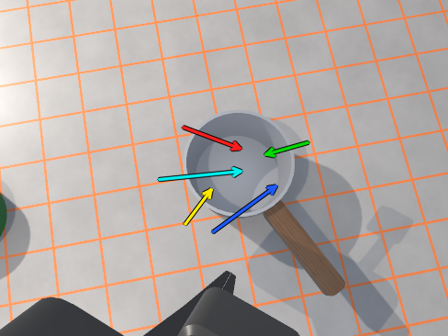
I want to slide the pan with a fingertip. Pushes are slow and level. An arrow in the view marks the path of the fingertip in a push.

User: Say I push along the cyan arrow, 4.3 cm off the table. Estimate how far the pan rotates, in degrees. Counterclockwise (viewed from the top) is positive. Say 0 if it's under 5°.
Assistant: 0
